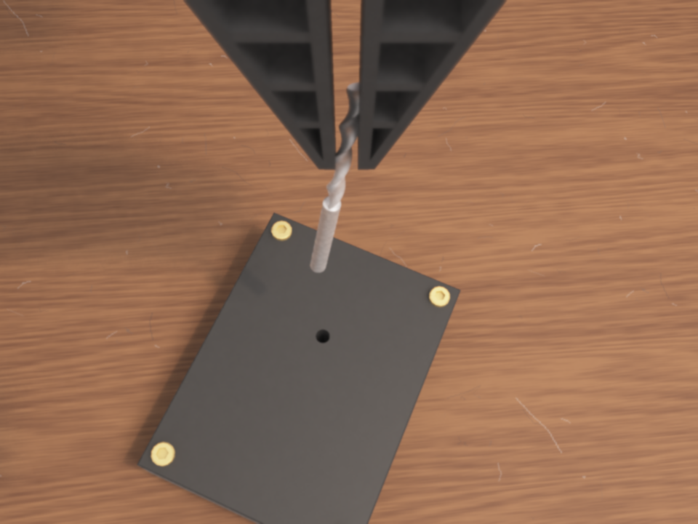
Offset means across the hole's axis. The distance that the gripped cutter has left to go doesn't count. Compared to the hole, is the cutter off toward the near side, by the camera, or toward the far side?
Toward the far side, 6 mm.

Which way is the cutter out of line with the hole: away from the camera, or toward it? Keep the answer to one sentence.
It is out of line away from the camera.

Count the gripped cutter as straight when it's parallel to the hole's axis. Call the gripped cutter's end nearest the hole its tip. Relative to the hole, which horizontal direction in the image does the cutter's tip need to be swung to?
Right

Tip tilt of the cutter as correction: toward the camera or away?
As correction, the tip should be tilted 5.0° away from the camera.

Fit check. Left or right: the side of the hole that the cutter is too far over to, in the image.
Left

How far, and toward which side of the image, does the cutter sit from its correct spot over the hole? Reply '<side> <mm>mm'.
left 2mm

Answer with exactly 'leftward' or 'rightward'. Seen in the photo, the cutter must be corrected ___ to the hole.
rightward
